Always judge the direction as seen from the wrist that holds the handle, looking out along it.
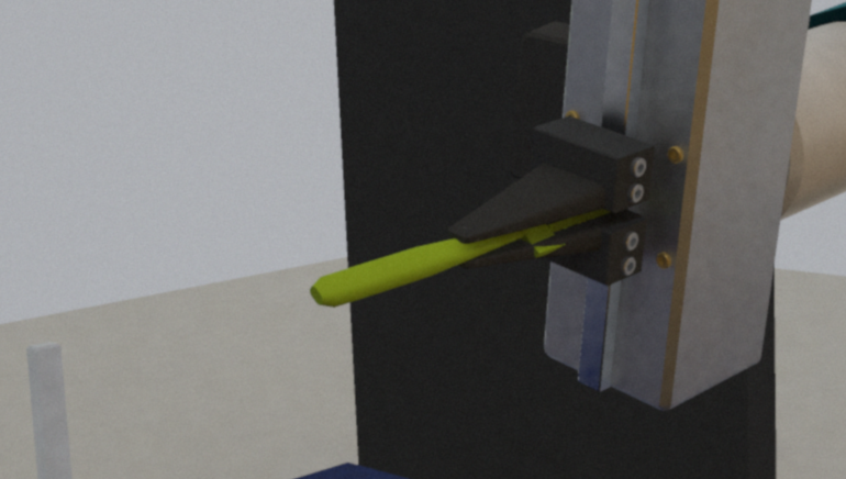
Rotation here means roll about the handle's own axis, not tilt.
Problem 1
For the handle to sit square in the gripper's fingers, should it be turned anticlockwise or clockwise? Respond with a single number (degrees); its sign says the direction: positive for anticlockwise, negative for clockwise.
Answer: -30
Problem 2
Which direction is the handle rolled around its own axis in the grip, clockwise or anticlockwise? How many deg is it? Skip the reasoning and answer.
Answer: 30 degrees anticlockwise
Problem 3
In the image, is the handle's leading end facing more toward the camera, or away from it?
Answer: toward
